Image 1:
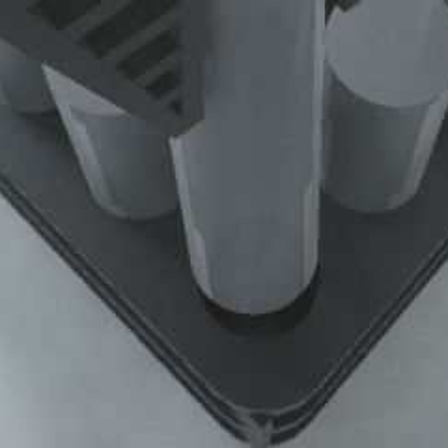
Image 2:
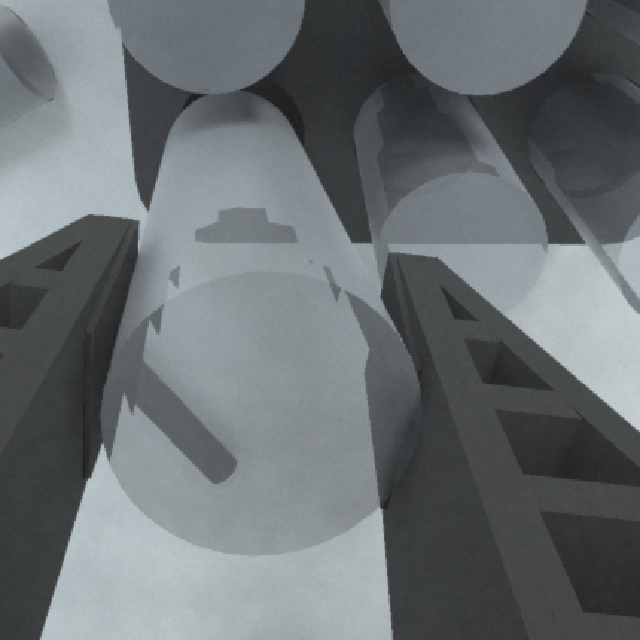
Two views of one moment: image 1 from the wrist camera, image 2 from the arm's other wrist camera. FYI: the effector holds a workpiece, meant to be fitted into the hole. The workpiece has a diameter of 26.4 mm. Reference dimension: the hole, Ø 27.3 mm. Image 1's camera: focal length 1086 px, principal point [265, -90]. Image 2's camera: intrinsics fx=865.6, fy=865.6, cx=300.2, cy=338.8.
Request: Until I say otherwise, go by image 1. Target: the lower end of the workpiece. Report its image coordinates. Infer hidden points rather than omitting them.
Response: [254, 253]
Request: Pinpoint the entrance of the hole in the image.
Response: [258, 274]
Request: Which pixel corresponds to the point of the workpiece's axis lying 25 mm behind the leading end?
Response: [250, 196]
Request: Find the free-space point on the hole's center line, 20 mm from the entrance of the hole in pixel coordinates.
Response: [258, 248]
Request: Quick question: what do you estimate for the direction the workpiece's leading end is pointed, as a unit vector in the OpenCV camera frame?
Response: [0.02, 0.67, 0.74]
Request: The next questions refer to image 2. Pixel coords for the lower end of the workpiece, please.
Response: [232, 158]
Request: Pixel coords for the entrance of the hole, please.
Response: [241, 136]
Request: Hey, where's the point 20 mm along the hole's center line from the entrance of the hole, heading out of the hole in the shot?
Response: [235, 167]
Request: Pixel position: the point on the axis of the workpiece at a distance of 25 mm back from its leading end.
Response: [236, 187]
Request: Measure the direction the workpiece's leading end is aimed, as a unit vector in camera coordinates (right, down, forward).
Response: [-0.10, -0.39, 0.92]
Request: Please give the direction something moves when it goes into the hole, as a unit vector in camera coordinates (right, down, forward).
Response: [0.00, -0.50, 0.86]
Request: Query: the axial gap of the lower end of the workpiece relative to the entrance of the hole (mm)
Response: 17
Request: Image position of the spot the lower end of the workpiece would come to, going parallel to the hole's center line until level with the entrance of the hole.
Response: [237, 133]
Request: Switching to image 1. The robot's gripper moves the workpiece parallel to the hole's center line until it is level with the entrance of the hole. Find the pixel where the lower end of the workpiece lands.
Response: [254, 274]
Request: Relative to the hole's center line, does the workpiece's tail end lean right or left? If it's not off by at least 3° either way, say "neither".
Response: neither
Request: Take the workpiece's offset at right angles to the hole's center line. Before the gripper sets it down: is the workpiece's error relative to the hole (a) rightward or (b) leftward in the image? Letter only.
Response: b
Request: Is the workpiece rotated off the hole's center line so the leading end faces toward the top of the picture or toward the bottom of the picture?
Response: down
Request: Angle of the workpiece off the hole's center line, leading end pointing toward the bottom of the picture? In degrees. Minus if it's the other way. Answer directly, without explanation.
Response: 8.8
